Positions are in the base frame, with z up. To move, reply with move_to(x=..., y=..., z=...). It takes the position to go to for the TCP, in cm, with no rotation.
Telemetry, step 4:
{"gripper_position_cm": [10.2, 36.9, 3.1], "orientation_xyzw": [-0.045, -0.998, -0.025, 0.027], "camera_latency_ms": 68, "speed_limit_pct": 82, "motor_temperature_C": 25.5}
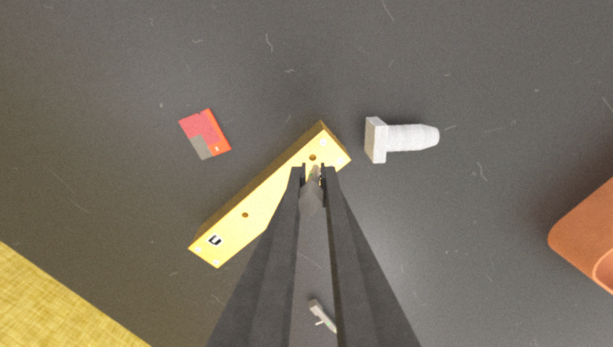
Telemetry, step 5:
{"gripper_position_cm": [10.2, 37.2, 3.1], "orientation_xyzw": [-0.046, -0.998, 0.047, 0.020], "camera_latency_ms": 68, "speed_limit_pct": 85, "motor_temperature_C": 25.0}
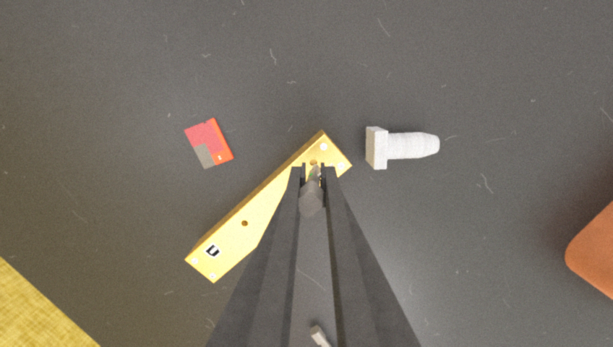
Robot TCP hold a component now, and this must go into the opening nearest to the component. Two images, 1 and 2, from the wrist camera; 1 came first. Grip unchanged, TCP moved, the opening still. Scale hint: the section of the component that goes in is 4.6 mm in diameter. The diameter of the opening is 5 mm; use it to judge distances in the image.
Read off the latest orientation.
[-0.046, -0.998, 0.047, 0.020]
